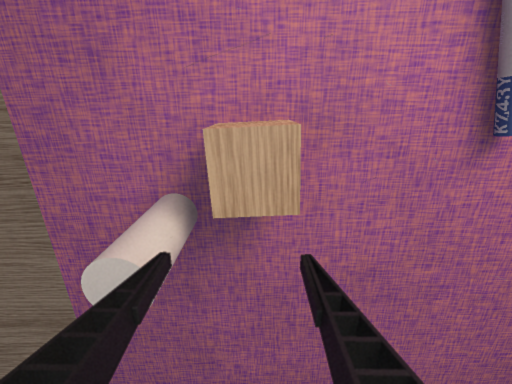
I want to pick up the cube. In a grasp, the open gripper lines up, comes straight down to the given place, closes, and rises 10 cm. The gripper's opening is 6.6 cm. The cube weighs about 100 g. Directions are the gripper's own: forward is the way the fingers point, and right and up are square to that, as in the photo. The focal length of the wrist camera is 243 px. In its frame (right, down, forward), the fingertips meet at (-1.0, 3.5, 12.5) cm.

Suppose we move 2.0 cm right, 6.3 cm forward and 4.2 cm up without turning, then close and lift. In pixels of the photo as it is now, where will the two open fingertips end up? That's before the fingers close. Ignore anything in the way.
(223, 154) and (317, 156)

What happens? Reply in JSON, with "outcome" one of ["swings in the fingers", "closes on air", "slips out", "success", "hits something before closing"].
{"outcome": "hits something before closing"}

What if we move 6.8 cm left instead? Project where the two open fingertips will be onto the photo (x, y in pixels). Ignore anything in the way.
(39, 256) and (167, 258)

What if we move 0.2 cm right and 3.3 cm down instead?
(180, 309) and (299, 311)

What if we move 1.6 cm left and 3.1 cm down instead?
(148, 306) and (267, 308)
